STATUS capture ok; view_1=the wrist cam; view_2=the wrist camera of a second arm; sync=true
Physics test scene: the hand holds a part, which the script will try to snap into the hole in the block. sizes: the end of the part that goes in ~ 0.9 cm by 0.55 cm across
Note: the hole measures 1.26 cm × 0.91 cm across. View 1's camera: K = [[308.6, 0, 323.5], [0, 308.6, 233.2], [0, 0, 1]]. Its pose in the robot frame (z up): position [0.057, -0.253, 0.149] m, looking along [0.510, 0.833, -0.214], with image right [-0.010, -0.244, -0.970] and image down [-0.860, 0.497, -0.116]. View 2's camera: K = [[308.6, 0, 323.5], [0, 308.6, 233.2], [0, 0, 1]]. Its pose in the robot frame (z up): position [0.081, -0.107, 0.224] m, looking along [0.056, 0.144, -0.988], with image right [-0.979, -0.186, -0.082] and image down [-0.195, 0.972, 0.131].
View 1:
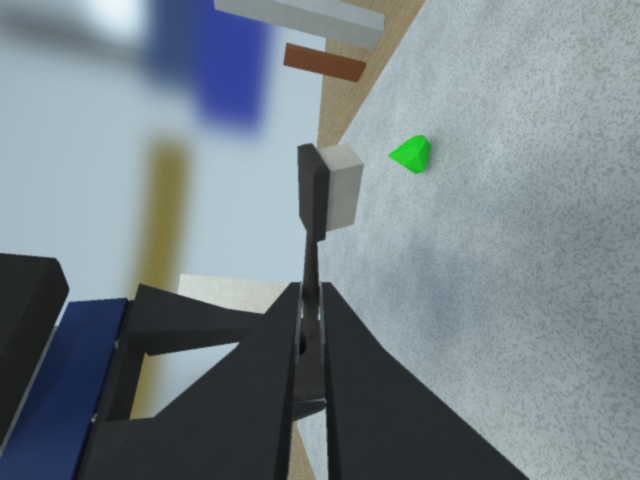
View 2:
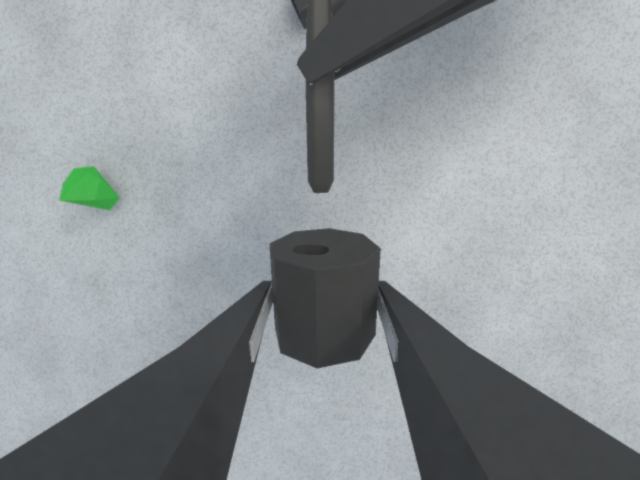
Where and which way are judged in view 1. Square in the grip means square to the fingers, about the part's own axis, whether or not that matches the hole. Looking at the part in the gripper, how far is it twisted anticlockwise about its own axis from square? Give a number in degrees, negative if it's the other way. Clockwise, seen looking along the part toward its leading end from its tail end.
21
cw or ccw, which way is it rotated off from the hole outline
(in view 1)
ccw
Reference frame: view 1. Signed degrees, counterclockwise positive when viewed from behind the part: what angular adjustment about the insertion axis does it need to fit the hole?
-21
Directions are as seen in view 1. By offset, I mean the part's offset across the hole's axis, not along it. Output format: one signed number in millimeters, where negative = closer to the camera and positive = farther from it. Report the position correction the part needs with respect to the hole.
3.0
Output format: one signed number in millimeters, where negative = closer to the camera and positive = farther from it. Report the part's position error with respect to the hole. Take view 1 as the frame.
-3.0
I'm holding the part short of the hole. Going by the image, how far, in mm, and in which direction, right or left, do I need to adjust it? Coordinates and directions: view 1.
6.2 mm, left
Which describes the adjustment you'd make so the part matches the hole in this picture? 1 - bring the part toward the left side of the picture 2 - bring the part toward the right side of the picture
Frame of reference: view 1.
1
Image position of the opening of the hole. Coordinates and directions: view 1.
(297, 343)
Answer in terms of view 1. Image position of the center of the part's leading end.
(310, 334)
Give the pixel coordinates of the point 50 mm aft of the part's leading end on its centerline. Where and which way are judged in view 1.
(311, 277)
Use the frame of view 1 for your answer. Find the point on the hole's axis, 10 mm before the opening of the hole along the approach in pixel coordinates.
(297, 336)
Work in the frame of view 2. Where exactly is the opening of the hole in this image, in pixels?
(311, 249)
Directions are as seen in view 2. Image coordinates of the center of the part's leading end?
(320, 192)
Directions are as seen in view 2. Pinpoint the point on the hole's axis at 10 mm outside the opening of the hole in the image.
(310, 221)
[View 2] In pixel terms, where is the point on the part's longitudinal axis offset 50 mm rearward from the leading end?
(319, 19)
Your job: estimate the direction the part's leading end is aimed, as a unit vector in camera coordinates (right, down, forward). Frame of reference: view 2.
[0.01, 0.95, 0.33]
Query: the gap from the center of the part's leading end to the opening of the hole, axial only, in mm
18.6 mm
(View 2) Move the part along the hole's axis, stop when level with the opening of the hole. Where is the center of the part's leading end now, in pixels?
(321, 243)
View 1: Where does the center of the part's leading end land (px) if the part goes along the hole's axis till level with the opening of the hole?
(309, 348)
